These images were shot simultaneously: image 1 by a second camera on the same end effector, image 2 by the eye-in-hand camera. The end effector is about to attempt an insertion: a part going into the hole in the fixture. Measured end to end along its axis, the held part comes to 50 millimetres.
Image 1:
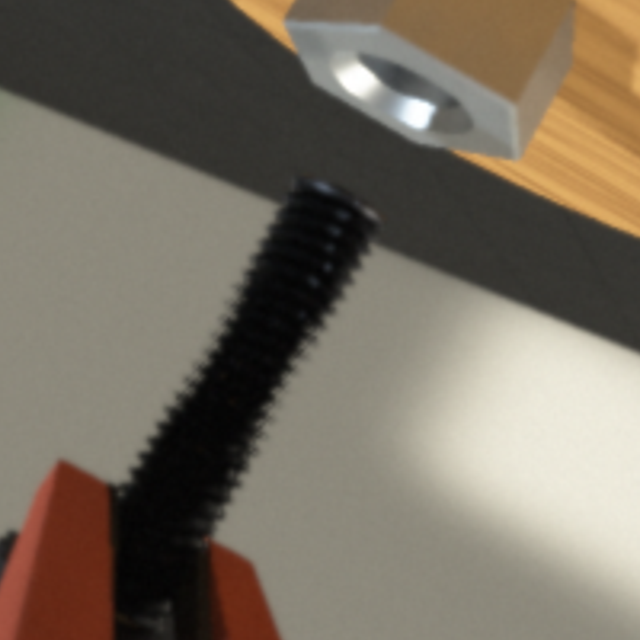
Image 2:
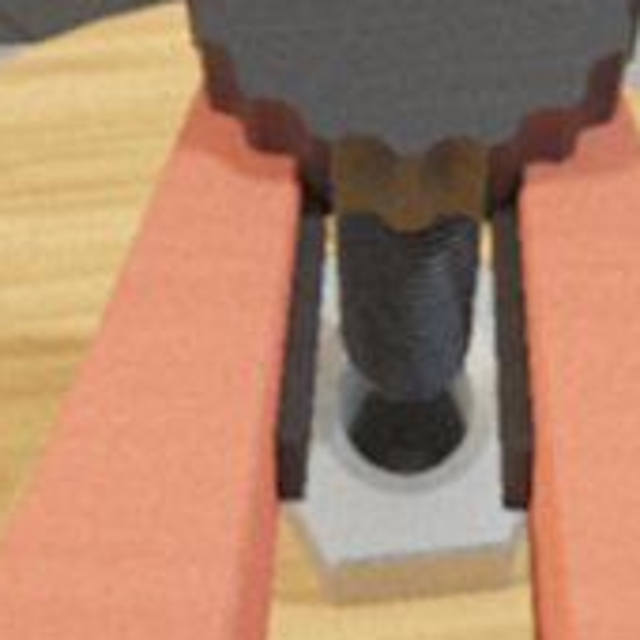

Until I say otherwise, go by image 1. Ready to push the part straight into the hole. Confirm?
Yes. It's lined up and straight, so guide it straight in.
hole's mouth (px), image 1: (399, 94)
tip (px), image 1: (341, 198)
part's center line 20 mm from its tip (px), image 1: (235, 387)
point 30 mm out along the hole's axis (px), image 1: (242, 375)
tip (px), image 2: (406, 330)
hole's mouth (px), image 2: (405, 389)
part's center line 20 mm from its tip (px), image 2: (409, 202)
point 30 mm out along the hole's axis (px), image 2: (409, 211)
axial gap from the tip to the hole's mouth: 11.3 mm
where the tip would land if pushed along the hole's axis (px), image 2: (405, 389)
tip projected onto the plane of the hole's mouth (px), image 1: (399, 94)

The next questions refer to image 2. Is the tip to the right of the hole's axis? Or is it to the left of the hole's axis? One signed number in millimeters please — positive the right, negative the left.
0.0
